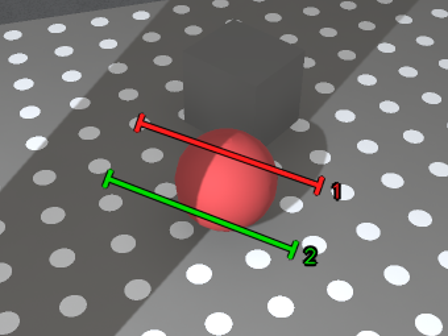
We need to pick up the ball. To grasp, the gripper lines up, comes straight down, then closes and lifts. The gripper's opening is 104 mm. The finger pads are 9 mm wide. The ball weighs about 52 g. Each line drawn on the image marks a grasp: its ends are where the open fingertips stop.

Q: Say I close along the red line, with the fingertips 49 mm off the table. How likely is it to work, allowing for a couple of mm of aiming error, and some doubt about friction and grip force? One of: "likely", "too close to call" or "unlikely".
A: unlikely
